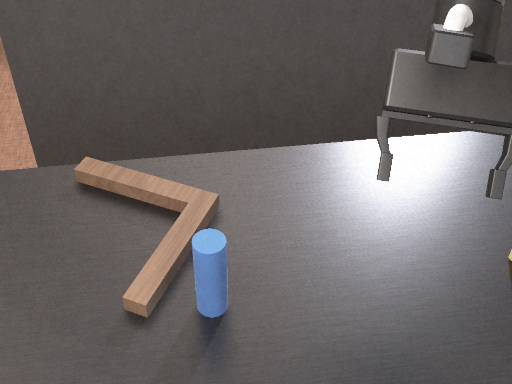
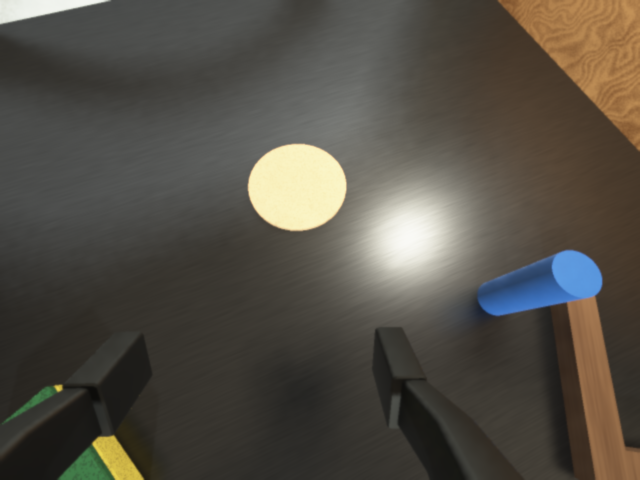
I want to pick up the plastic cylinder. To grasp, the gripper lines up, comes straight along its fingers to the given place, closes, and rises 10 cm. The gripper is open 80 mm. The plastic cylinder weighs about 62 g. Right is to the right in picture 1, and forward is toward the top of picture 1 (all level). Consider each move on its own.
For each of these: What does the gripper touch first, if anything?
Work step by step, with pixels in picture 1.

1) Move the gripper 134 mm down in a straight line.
Path of the gripper's tip: [437, 189] to [409, 291]
Height above the table: 157 mm to 23 mm
Nothing is in the way.
Answer: Nothing

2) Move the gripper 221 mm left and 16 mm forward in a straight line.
Path of the gripper's tip: [437, 189] to [172, 174]
Height above the table: 157 mm to 157 mm
Nothing is in the way.
Answer: Nothing

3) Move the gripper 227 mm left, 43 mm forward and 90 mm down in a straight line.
Path of the gripper's tip: [437, 189] to [175, 226]
Height above the table: 157 mm to 67 mm
Nothing is in the way.
Answer: Nothing
